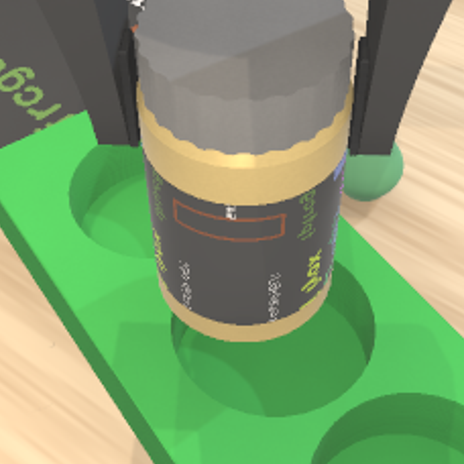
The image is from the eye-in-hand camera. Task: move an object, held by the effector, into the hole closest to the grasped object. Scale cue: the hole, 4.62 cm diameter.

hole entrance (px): [273, 321]
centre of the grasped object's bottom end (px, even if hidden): [244, 271]
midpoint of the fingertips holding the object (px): [244, 140]
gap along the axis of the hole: 10.6 mm
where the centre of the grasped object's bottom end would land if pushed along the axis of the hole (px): [244, 298]
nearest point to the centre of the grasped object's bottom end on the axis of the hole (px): [274, 295]

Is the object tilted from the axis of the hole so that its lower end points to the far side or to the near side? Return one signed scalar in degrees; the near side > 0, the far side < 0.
0

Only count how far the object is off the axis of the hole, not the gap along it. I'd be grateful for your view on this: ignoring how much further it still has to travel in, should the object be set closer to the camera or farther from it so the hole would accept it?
closer

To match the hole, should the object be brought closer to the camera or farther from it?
Closer
